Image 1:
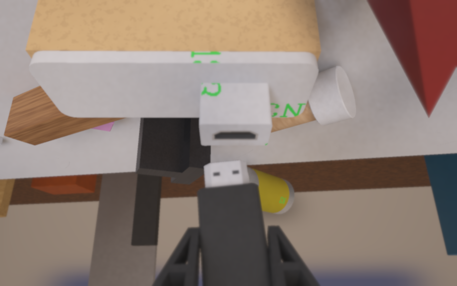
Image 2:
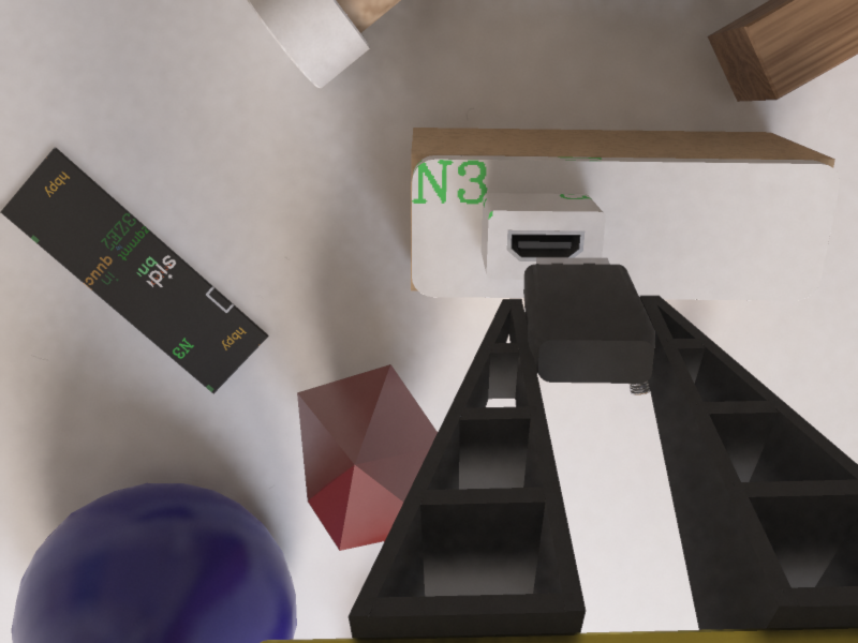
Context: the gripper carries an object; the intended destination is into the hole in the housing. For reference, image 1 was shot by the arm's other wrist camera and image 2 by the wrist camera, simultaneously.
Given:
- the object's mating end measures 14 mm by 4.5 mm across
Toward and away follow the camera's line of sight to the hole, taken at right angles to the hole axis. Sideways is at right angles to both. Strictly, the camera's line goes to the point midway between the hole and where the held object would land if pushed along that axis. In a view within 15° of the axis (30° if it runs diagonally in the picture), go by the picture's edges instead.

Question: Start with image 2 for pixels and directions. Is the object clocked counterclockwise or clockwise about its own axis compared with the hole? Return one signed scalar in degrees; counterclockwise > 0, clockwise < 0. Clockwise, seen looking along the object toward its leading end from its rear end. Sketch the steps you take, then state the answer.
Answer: Across its leading end, its midline runs from (535, 268) to (606, 268)
Matched to the hole, that would run from (535, 267) to (606, 269)
So it's rolled about 2° counterclockwise
=> 2

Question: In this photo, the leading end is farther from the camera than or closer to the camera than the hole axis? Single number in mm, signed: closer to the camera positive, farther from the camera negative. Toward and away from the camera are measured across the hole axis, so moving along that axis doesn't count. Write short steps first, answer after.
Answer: Image 2: leading end at (571, 268), hole at (545, 246)
Image 1: leading end at (225, 164), hole at (235, 135)
Let g be the gap along the axis, d the offset away from image 2's camera, and s the offset to the right in image 2
s ≈ 2.5 mm
In image 2 it looks 6.3 mm out along the axis: 0.31 g + 0.95 d - 0.02 s = 6.3
In image 1 it looks 9.4 mm out along the axis: 0.87 g - 0.44 d + 0.23 s = 9.4
Solving: g = 11.6 mm, d = 2.9 mm
=> -2.9

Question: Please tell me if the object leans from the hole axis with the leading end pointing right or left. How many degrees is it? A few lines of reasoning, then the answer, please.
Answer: Leading end at (571, 268)
30 mm back along its center line: (585, 325)
If it were straight, that would be at (602, 323)
The difference has a component of 15.2 px left
At about 6.15 px/mm, that's 15.2 / 6.15 = 2.5 mm
Its rear end leans asin(2.5 / 30) = 5° that way, so its leading end points right
=> Right, 5°
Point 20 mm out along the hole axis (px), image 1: (236, 189)
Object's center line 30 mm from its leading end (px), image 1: (234, 257)
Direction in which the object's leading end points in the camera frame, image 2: [0.08, -0.38, 0.92]
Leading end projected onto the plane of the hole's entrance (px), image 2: (561, 251)
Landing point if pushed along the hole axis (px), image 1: (224, 133)
